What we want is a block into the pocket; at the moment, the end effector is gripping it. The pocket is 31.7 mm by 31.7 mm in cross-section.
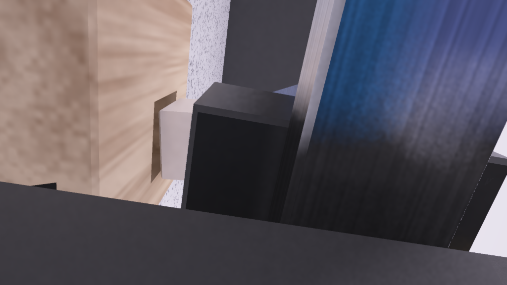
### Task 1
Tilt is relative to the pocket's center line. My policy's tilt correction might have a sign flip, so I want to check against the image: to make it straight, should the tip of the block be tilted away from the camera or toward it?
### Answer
The tip should be tilted toward the camera.

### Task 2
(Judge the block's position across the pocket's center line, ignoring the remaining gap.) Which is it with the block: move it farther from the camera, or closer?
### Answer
Move it closer to the camera, 2.8 mm.

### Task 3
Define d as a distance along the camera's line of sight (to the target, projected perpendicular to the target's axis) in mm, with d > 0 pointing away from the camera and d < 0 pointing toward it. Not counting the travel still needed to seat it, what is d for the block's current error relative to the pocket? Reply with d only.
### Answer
2.8

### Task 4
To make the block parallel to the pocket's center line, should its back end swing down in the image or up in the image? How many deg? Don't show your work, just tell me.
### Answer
3.7° down

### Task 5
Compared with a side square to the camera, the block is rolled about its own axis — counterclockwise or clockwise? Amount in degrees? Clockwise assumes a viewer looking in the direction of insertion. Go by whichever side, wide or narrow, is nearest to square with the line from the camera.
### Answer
17.9° counterclockwise

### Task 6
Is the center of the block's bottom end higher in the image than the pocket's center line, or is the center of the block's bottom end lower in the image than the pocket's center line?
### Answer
Lower

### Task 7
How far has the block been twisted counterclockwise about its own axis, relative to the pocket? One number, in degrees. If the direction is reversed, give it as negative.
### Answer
1.0

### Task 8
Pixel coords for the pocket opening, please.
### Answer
(164, 133)

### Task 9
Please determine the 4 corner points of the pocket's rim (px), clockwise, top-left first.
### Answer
(154, 101), (176, 90), (172, 155), (150, 183)

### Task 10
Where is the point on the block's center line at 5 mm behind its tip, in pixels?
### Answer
(181, 136)

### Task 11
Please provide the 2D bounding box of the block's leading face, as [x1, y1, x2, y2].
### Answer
[158, 100, 178, 176]

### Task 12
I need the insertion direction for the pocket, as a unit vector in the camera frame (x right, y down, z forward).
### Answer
[-0.99, -0.13, -0.05]

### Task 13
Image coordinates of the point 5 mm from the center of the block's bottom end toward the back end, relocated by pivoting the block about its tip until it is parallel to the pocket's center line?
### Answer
(181, 137)

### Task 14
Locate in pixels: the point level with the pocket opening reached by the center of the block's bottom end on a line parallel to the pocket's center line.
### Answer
(166, 135)
